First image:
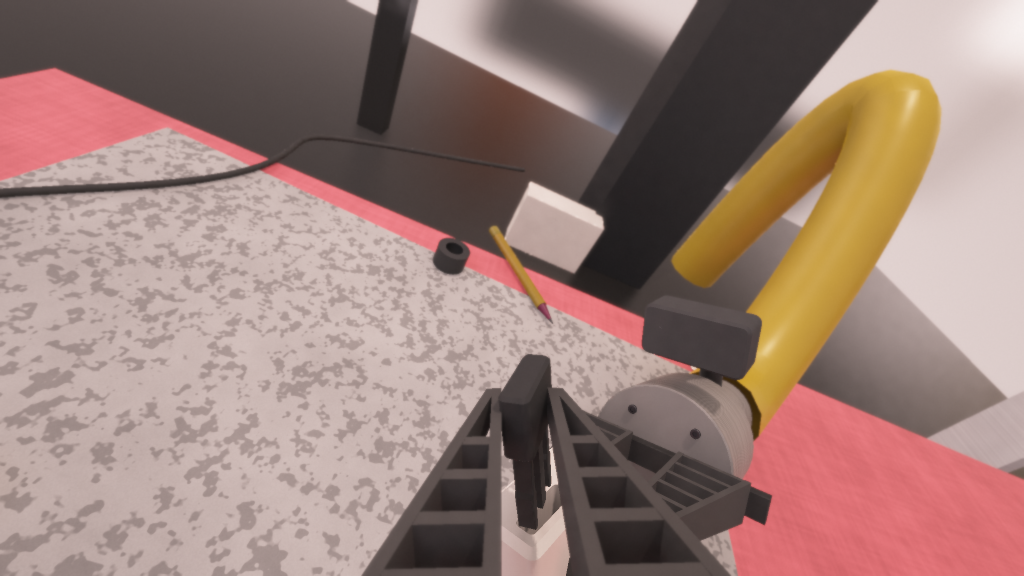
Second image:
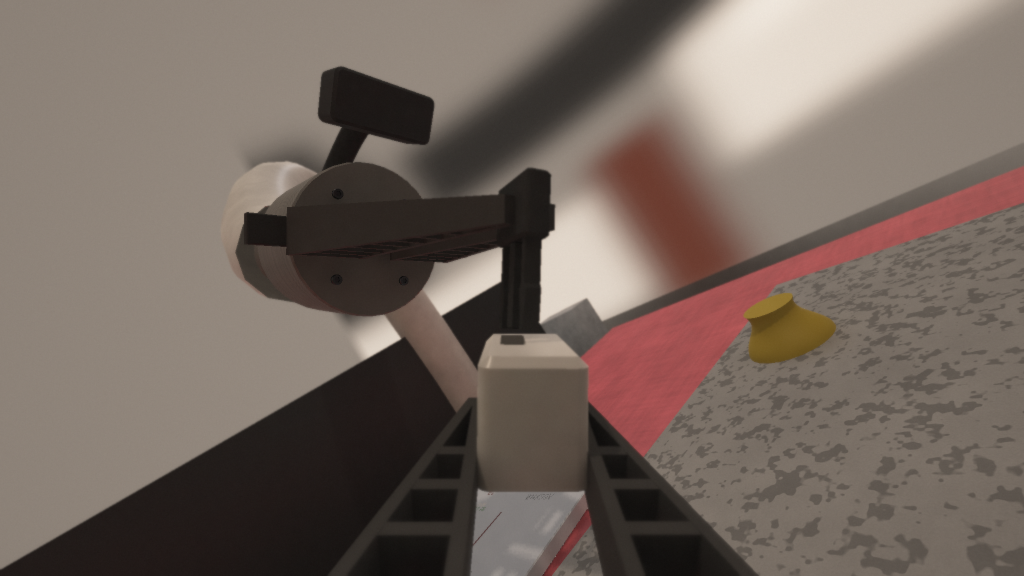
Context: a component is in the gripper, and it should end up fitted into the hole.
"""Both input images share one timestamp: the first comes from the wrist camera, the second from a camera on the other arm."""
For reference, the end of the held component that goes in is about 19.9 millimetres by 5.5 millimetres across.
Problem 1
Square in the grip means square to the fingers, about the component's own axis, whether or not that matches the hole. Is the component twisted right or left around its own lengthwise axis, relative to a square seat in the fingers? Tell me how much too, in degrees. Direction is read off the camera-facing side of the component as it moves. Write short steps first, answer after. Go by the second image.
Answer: Across its tip, its midline runs from (509, 328) to (526, 329)
Square in the fingers, that would run from (511, 328) to (524, 329)
So it's rolled about 20° left
Answer: 20° left
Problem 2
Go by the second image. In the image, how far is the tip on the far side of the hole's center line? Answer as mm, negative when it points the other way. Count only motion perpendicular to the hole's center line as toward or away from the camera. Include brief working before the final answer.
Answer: The second image: tip at (517, 329), hole at (512, 339)
The first image: tip at (536, 502), hole at (544, 507)
Let g be the gap along the axis, d the offset away from the second image's camera, and s the offset to the right in the second image
s ≈ 1.5 mm
In the second image it looks 3.0 mm out along the axis: 0.99 g + 0.13 d = 3.0
In the first image it looks 1.1 mm out along the axis: 0.72 g - 0.56 d + 0.41 s = 1.1
Solving: g = 2.7 mm, d = 2.6 mm
Answer: 2.6
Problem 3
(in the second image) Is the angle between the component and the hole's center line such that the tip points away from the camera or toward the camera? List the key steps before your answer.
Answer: If it were straight, the component would be seen about 84° from end-on
It's seen about 89° from end-on
Its rear end leans 89 - 84 = 5° away from the camera, so its tip points toward the camera
Answer: toward
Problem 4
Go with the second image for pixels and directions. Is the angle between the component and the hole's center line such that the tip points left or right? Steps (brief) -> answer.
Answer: Tip at (517, 329)
30 mm back along its center line: (521, 228)
If it were straight, that would be at (518, 227)
The difference has a component of 2.8 px right
At about 3.36 px/mm, that's 2.8 / 3.36 = 0.8 mm
Its rear end leans asin(0.8 / 30) = 2° that way, so its tip points left
Answer: left
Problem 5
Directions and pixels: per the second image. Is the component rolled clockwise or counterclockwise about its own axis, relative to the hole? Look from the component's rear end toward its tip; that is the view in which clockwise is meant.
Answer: counterclockwise
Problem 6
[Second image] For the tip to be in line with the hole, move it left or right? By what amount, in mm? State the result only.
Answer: 1.5 mm left
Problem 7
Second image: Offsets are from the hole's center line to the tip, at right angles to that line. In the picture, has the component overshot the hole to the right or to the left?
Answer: It has overshot to the right.
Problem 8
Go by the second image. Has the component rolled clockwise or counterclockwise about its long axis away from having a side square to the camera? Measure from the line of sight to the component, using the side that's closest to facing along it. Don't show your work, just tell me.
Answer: counterclockwise
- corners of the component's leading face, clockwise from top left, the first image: (535, 479), (551, 482), (536, 530), (518, 525)
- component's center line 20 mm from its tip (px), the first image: (531, 449)
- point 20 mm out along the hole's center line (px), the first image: (546, 452)
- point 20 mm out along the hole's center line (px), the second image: (513, 269)
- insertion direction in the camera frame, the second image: [-0.01, 1.00, -0.01]
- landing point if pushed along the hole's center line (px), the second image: (517, 338)
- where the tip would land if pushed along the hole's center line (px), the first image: (535, 510)
